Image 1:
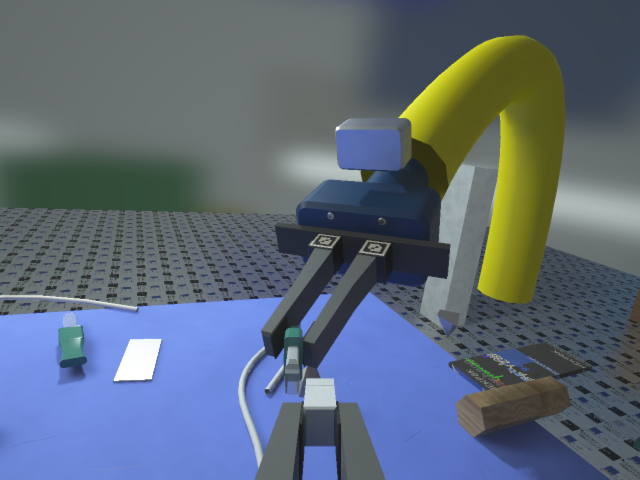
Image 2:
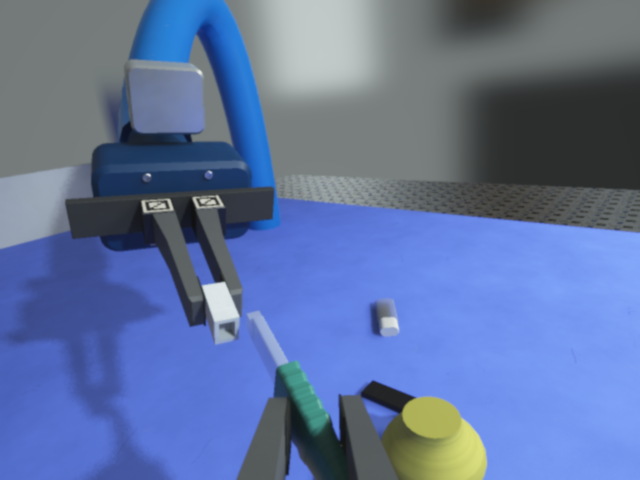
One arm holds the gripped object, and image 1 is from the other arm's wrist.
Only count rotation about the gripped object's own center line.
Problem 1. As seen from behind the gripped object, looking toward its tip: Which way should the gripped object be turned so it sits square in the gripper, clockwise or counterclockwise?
counterclockwise
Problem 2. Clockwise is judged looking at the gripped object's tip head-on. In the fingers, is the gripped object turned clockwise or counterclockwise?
counterclockwise
